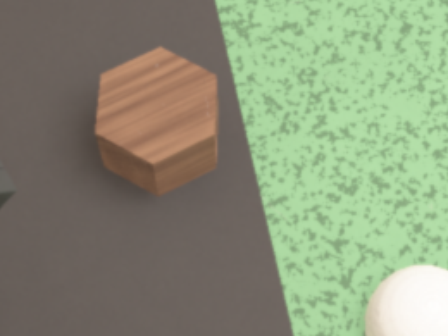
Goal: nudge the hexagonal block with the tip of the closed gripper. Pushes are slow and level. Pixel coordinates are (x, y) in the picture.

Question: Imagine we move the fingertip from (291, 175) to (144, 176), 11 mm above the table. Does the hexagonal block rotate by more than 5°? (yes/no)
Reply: yes

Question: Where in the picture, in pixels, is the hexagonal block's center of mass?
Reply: (159, 121)

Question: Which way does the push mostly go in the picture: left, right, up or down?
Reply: left
